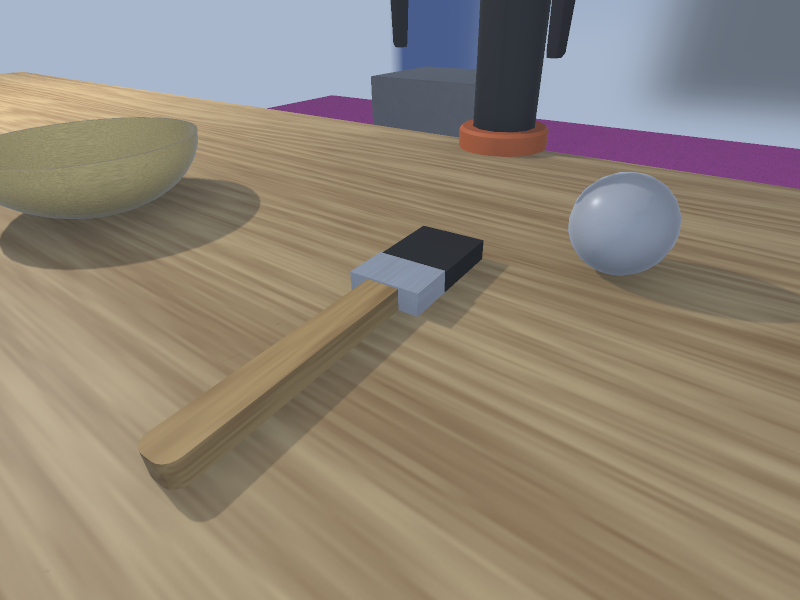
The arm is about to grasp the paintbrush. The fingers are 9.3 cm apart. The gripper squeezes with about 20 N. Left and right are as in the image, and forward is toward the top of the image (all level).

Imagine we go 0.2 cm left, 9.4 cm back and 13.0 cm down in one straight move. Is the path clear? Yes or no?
No
